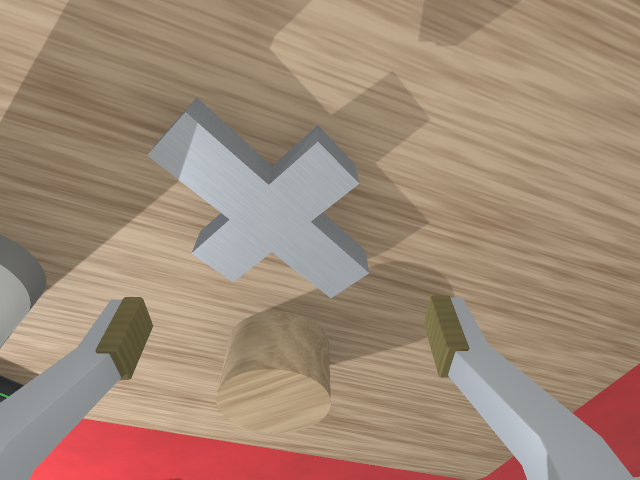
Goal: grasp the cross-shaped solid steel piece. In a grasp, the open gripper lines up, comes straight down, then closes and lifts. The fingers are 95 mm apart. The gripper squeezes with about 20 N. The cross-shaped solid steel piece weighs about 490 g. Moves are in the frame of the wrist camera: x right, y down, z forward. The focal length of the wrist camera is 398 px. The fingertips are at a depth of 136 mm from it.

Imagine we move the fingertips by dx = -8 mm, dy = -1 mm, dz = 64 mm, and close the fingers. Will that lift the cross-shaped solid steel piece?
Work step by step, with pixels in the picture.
Open fingertips: (187, 287) and (376, 286)
Their height above the table: 10 mm
Way in: clear.
The fingers overlap it by 6 mm from their tips.
They meet a corner or a slope.
That's too steep for friction to hold.
Answer: No

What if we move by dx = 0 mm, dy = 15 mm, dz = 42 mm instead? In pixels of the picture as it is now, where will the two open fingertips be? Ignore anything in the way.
(189, 328) and (401, 326)
